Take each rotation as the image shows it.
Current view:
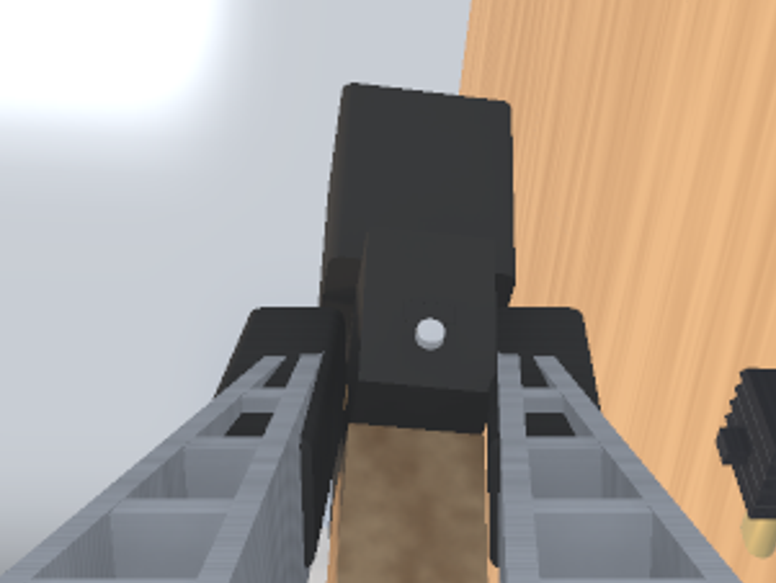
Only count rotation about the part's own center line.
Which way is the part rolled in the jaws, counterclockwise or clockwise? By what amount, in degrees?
clockwise, 10°
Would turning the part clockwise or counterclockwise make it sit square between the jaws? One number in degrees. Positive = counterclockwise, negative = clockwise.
10
